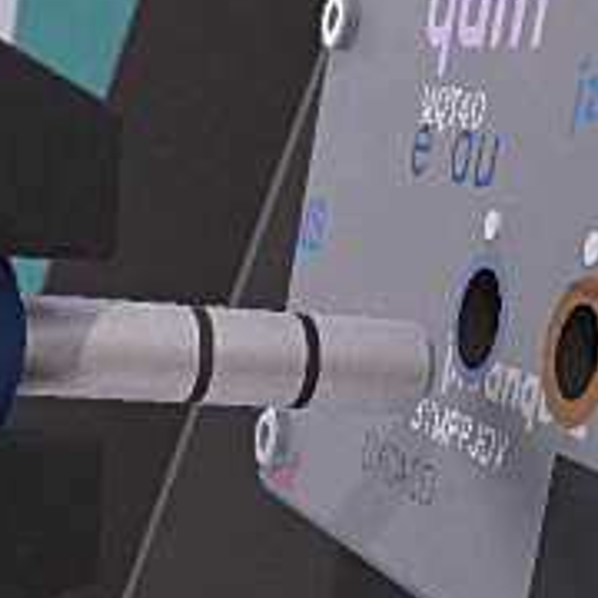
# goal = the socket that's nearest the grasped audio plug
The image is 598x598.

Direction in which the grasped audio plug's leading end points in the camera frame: [0.92, 0.02, 0.38]
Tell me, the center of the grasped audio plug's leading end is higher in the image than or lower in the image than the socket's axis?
Lower
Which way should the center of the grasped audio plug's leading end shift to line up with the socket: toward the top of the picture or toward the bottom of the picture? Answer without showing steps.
Up
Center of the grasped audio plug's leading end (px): (420, 368)
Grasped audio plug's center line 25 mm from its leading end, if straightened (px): (67, 322)
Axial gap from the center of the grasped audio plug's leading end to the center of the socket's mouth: 3 mm
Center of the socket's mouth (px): (479, 318)
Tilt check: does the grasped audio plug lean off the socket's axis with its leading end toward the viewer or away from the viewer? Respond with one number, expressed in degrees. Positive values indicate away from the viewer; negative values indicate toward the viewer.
5
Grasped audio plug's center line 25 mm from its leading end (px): (73, 347)
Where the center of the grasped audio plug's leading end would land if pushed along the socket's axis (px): (461, 373)
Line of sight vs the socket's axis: 66 degrees
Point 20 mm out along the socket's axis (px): (200, 279)
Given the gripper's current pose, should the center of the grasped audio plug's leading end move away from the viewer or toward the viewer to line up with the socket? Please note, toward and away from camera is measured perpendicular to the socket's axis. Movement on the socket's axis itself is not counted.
Toward
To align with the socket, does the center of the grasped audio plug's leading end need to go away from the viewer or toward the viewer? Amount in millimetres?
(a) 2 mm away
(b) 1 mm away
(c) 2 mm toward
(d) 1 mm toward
c
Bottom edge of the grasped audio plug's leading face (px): (418, 400)
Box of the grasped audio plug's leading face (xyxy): [406, 336, 435, 400]
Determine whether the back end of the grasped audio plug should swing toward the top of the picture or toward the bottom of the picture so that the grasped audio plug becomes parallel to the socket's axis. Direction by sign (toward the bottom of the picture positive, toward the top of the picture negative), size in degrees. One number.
-3
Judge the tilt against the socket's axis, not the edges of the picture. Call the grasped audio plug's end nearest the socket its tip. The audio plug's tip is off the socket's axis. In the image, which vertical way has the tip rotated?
Up
